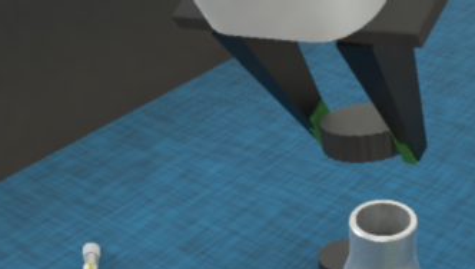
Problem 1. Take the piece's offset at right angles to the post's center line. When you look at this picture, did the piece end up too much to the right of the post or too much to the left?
left
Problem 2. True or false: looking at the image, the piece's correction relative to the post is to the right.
True
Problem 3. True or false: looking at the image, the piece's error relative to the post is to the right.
False
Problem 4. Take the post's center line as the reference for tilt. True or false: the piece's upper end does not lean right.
true
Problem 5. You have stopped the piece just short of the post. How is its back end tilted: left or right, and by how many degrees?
Left, 5°
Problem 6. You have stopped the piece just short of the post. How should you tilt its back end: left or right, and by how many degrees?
Right, 5°
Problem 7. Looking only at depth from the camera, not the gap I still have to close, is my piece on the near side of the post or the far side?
It's on the near side.
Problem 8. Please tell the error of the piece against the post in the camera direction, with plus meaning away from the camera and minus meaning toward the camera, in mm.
-1.8 mm
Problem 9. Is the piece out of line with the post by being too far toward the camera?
Yes
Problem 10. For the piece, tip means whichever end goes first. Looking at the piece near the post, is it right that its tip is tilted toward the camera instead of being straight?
Yes
